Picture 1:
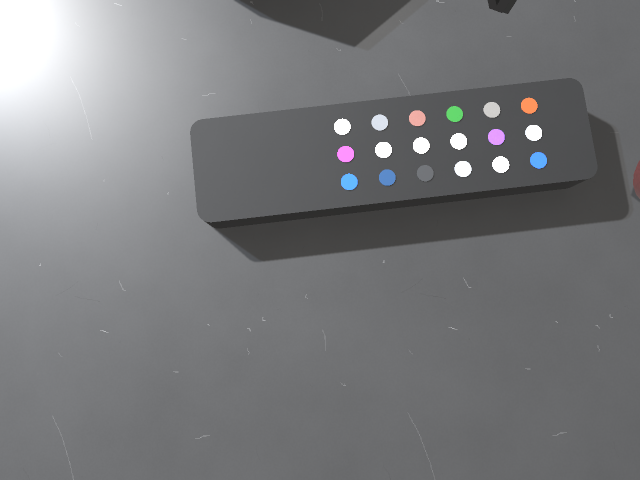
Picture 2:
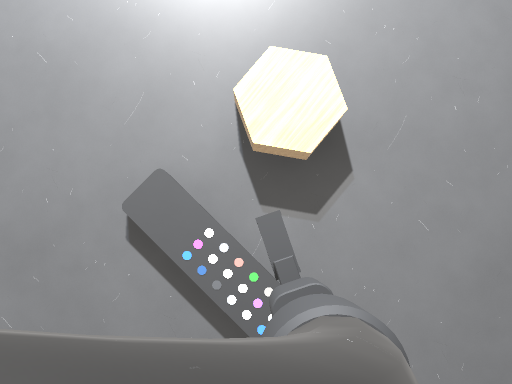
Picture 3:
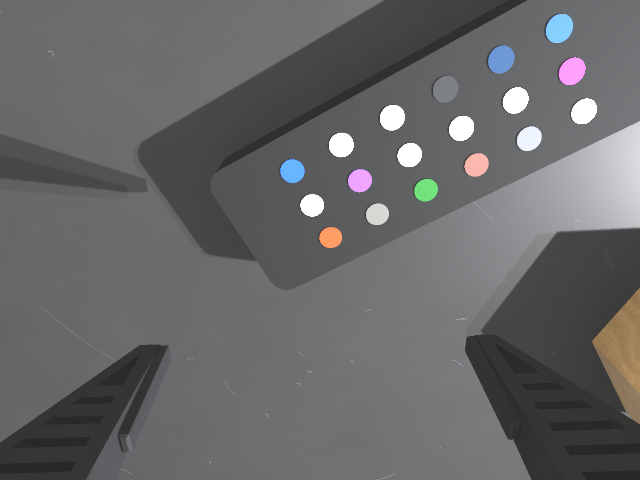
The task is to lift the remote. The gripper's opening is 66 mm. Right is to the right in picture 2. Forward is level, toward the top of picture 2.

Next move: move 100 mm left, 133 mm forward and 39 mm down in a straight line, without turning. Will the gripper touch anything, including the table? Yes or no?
No
